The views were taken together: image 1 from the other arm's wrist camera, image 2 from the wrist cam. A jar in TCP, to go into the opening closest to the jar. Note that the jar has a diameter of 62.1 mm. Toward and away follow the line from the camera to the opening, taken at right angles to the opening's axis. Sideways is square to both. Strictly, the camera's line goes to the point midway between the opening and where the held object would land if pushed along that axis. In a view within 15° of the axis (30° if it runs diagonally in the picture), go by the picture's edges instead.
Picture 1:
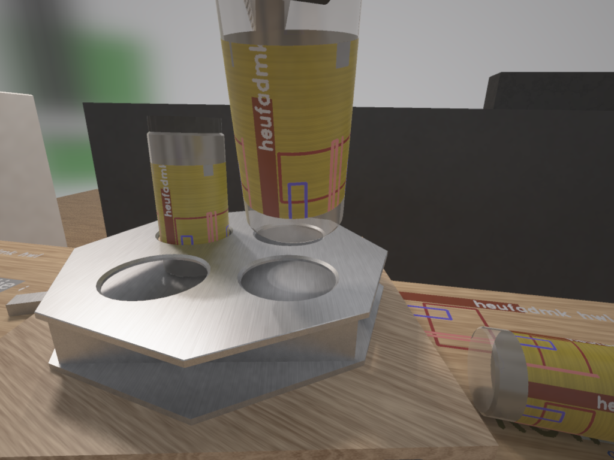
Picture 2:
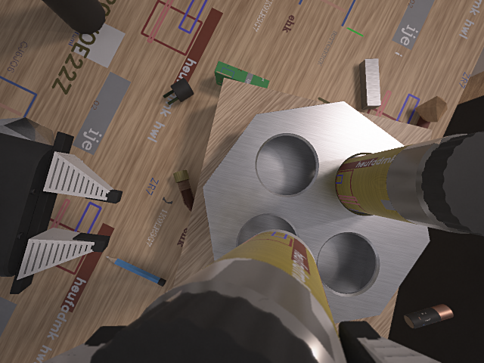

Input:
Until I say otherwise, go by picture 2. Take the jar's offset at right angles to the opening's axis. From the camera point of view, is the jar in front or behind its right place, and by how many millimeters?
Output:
Behind, 3.2 mm

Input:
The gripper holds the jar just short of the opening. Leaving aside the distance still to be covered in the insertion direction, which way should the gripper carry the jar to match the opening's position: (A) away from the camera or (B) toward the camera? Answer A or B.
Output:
B

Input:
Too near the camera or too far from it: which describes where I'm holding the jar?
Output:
Too far from it.

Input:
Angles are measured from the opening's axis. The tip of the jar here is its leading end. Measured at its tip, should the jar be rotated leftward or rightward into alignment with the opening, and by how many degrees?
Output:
Leftward, 13°

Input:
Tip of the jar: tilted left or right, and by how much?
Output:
Right by 13°

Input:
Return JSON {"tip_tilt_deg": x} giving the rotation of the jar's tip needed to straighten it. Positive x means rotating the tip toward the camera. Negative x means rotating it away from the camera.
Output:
{"tip_tilt_deg": 15}
